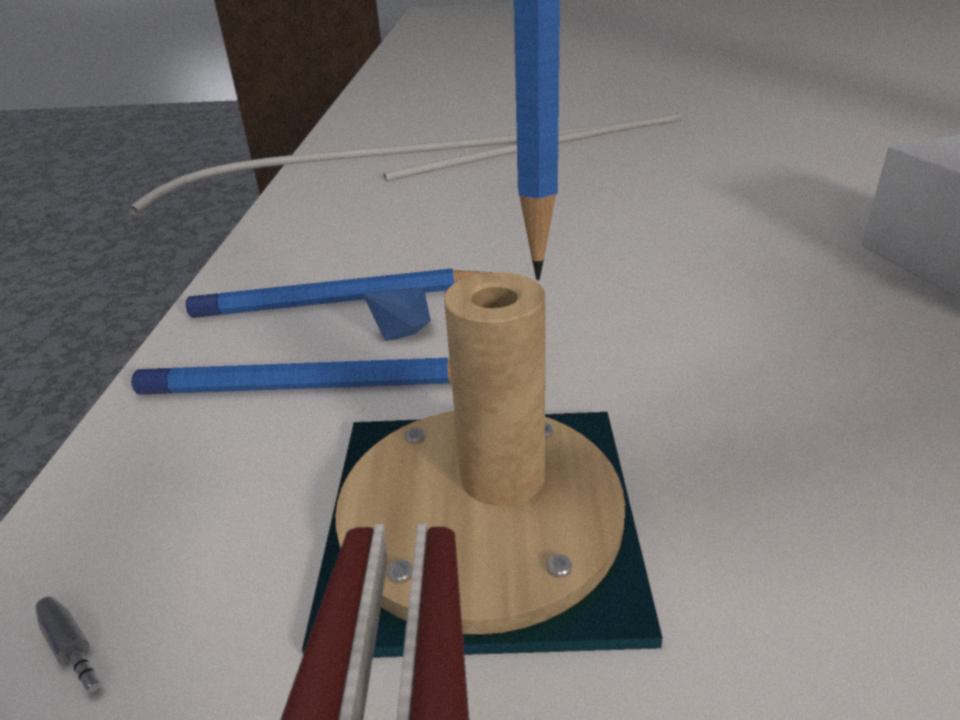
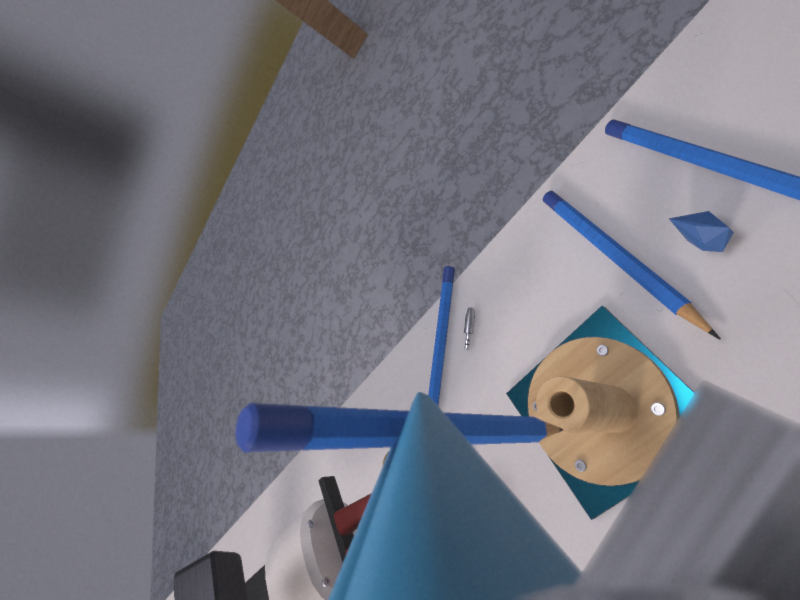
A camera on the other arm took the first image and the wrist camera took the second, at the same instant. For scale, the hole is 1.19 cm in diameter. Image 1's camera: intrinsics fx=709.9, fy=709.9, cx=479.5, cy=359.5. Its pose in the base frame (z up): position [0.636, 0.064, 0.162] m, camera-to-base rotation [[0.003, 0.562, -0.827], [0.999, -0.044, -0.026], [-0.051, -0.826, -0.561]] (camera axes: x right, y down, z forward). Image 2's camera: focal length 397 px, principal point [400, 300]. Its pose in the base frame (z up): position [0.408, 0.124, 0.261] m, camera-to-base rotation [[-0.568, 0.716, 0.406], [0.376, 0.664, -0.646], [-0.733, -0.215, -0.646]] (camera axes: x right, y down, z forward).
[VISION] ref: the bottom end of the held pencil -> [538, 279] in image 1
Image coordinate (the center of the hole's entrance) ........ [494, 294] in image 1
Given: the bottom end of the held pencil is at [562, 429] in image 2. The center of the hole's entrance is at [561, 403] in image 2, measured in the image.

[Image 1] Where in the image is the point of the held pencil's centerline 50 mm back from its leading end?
[536, 62]

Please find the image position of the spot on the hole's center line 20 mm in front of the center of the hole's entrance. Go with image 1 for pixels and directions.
[491, 221]

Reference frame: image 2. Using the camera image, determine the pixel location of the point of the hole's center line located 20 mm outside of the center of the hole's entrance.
[539, 401]

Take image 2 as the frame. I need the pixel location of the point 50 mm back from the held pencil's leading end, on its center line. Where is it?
[498, 429]

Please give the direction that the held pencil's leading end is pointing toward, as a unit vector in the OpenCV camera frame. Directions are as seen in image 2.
[0.73, 0.21, 0.65]

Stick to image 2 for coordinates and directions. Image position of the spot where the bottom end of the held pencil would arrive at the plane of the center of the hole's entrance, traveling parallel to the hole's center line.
[568, 429]

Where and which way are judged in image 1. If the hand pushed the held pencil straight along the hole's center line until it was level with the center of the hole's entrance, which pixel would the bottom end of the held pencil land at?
[538, 301]

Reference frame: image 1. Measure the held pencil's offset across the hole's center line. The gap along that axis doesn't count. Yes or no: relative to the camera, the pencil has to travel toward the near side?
No

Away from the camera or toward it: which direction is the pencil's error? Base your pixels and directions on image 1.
Toward the camera.

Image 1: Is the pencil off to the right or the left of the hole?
It's off to the right.

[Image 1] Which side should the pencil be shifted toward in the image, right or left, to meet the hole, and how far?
Left, 11.0 mm

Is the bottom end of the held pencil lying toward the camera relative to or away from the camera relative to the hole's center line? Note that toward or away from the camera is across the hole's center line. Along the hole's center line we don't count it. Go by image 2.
toward

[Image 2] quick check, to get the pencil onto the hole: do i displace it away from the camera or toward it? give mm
away from the camera, 2.9 mm
